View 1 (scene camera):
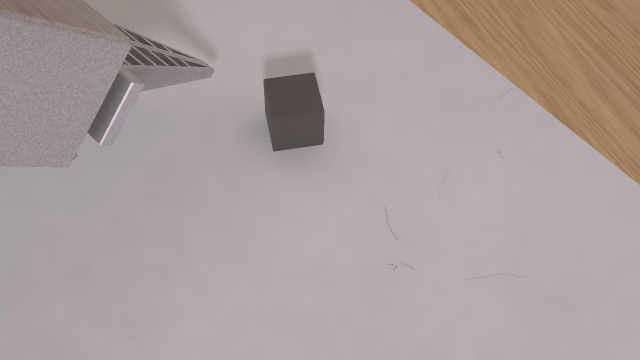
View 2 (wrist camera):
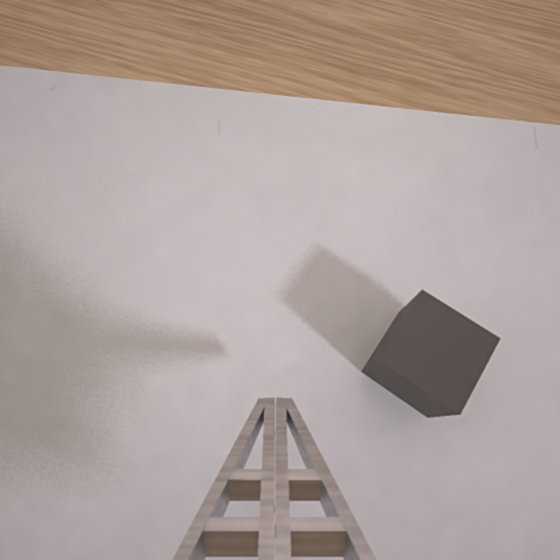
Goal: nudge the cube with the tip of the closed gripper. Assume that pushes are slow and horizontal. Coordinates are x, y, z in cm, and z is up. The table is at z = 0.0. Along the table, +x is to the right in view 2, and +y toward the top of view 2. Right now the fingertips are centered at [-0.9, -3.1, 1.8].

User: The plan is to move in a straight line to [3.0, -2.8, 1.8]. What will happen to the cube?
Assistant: It slides, and turns counterclockwise by about 20° (seen from above).

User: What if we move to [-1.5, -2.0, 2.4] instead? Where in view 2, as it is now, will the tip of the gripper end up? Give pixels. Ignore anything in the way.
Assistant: [251, 357]
